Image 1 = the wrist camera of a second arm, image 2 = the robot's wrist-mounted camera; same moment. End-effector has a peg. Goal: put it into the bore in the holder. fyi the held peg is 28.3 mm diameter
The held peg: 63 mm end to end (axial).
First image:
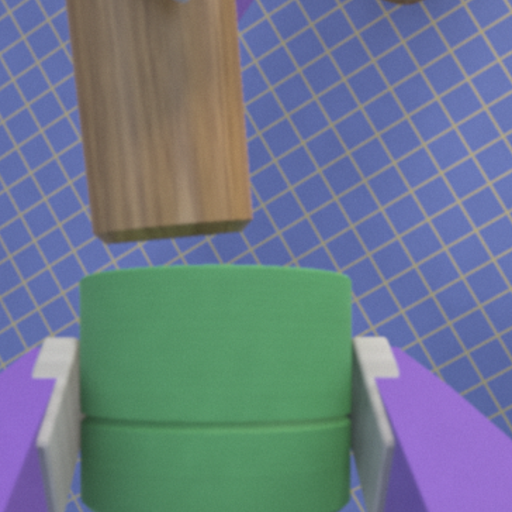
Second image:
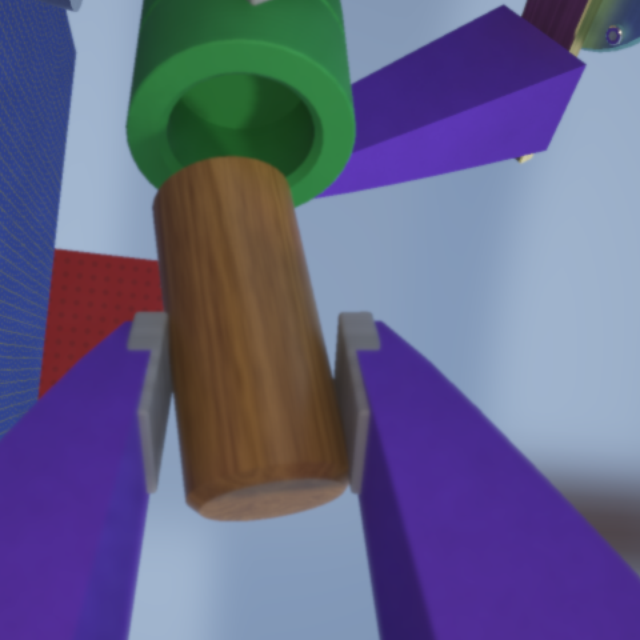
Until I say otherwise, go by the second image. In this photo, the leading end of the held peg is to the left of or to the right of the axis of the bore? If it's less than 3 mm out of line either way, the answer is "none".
Left
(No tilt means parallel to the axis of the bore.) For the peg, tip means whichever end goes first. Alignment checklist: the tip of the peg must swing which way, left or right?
right
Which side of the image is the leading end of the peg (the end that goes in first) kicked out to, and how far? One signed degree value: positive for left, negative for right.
9°
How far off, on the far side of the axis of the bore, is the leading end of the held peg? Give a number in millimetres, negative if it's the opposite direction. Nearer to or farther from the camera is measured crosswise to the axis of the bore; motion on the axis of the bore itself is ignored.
+7.4
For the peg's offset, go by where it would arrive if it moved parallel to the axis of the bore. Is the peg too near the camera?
No
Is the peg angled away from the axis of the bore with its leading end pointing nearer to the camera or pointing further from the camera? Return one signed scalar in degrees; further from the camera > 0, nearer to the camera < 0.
-5
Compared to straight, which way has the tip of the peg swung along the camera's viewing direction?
Toward the camera
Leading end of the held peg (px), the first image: (174, 238)
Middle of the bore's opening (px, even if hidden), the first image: (215, 281)
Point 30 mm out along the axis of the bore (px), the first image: (214, 104)
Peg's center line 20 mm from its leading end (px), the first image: (162, 120)
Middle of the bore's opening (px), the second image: (240, 142)
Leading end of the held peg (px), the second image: (220, 197)
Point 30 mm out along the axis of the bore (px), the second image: (239, 260)
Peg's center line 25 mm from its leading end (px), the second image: (238, 302)
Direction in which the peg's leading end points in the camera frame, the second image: [-0.15, -0.88, 0.44]
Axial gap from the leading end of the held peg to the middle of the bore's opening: 8.0 mm
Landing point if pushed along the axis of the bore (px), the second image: (221, 169)
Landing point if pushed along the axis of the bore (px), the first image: (174, 283)
